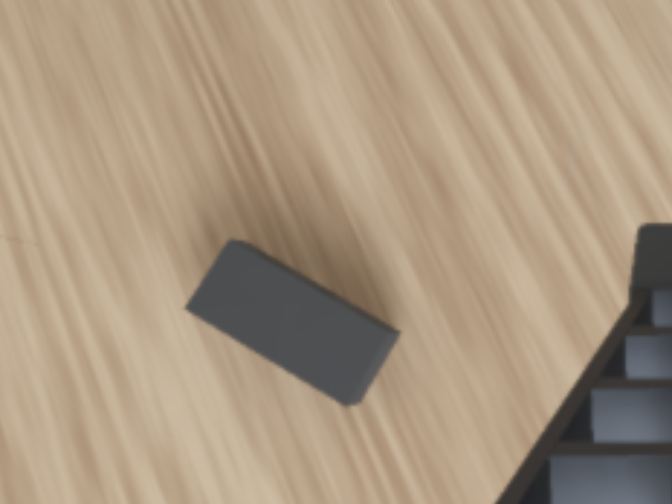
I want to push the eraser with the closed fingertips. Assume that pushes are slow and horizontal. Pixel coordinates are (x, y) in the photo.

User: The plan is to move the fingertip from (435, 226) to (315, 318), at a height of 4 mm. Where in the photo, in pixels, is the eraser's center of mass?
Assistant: (294, 320)

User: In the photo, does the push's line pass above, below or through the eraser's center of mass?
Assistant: Below it

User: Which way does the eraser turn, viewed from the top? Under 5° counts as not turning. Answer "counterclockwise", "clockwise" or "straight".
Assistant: clockwise
